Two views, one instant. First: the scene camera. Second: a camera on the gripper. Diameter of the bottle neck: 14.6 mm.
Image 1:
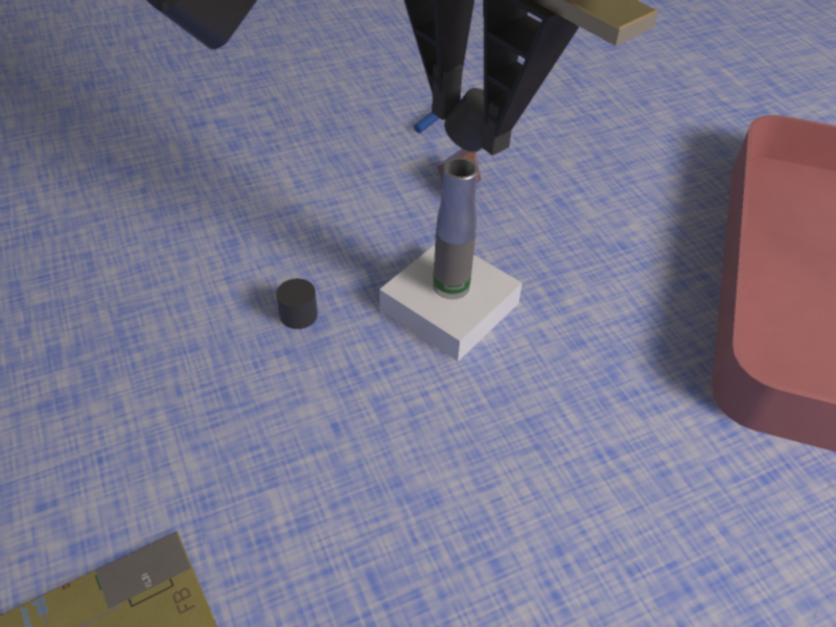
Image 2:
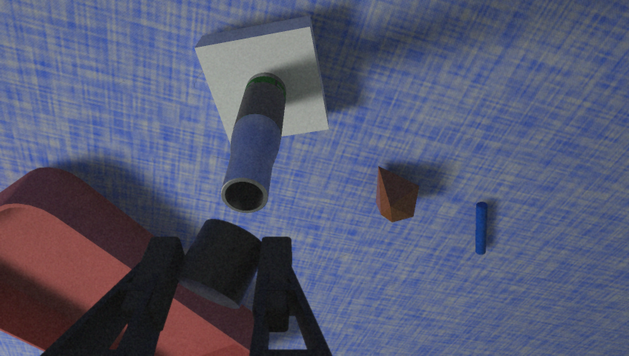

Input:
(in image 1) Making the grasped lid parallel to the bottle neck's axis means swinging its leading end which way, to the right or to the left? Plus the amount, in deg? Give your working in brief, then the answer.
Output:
Leading end at (463, 134)
10 mm back along its center line: (476, 117)
If it were straight, that would be at (465, 113)
The difference has a component of 12.1 px to the right
At about 2.53 px/mm, that's 12.1 / 2.53 = 4.8 mm
Its rear end leans asin(4.8 / 10) = 29° that way, so its leading end points to the left
Answer: 29° right
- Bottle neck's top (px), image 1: (460, 167)
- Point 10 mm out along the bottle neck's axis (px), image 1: (462, 148)
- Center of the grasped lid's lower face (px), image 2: (236, 236)
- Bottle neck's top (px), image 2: (244, 196)
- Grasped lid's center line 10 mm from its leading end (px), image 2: (218, 269)
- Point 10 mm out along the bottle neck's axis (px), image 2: (239, 219)
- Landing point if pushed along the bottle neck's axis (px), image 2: (244, 196)
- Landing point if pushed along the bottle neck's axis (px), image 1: (460, 167)
